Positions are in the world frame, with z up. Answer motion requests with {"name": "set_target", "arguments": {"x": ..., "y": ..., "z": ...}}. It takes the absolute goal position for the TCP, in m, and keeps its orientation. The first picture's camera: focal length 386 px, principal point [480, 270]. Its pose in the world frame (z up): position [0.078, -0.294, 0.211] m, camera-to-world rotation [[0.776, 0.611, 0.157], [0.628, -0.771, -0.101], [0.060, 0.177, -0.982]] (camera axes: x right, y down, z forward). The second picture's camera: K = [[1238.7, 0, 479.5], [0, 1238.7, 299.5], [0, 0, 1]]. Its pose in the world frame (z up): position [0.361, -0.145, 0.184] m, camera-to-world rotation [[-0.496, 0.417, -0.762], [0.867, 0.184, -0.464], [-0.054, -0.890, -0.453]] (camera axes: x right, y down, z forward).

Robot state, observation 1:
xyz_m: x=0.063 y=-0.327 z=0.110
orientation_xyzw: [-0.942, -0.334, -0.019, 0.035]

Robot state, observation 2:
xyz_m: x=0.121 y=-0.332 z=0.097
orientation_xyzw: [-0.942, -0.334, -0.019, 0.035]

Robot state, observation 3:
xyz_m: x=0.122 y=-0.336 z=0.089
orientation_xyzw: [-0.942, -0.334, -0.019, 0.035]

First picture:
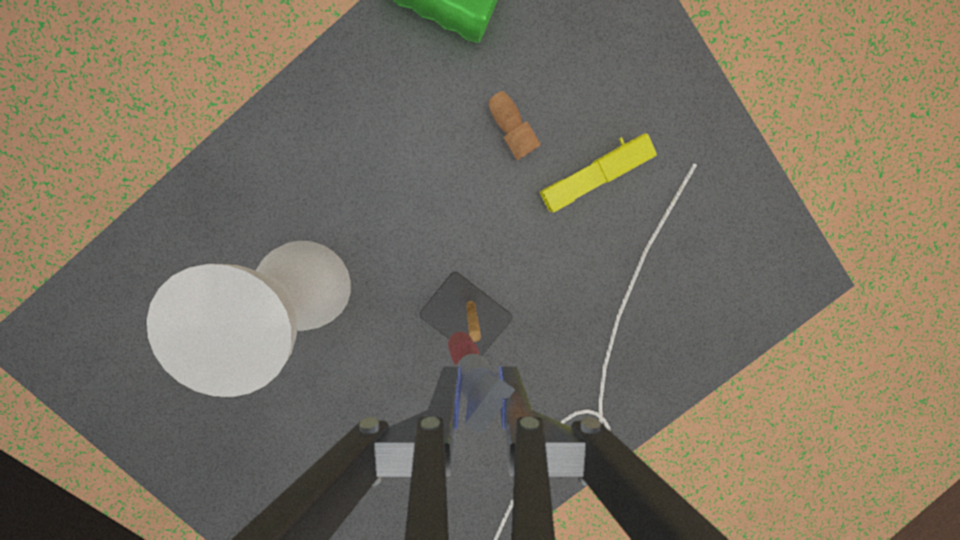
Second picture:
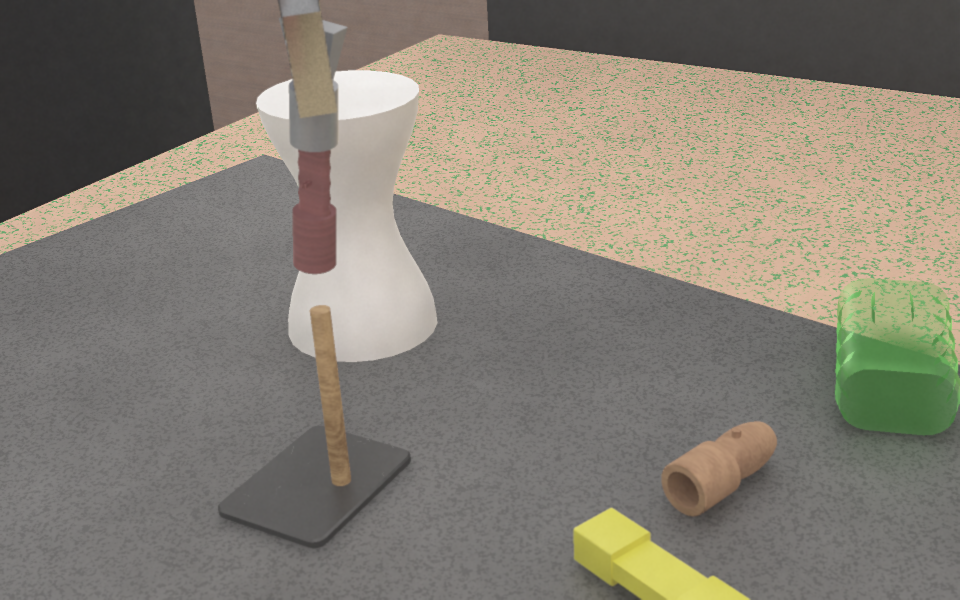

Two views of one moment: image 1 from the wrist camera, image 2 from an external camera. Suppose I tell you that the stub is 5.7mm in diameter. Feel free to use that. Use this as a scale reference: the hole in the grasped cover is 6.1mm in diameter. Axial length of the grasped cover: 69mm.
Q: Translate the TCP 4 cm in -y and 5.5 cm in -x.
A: {"name": "set_target", "arguments": {"x": 0.067, "y": -0.376, "z": 0.089}}
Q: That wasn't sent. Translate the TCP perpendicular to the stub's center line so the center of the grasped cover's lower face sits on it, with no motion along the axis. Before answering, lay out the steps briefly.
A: Now at x=0.122 y=-0.336 z=0.089
Move by x=0.006 y=0.004 z=0.000
x: 0.122 + 0.006 = 0.128
y: -0.336 + 0.004 = -0.332
z: 0.089 + 0.000 = 0.089
So: {"name": "set_target", "arguments": {"x": 0.128, "y": -0.332, "z": 0.089}}
